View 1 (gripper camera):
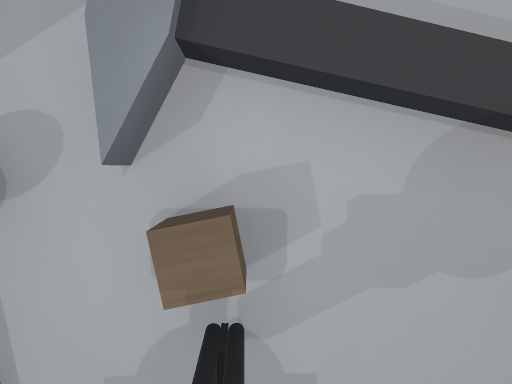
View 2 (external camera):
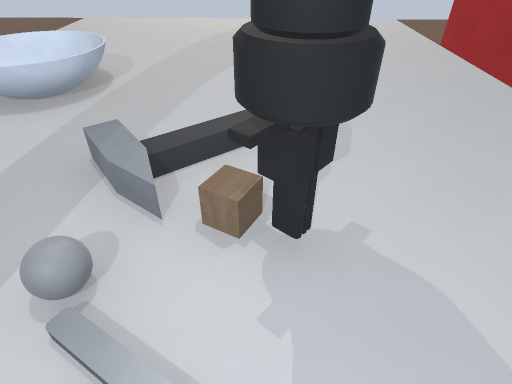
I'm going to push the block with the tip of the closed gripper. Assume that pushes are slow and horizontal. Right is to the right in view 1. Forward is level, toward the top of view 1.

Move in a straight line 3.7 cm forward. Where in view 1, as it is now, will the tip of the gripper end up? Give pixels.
(224, 267)

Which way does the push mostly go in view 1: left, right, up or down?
up

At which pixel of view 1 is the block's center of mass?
(202, 251)

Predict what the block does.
It slides, and turns counterclockwise by about 15° (seen from above).

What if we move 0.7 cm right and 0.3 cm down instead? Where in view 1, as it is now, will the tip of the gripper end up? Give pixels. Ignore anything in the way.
(241, 342)

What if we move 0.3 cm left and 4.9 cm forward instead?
(217, 239)

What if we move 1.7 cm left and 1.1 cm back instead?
(186, 370)
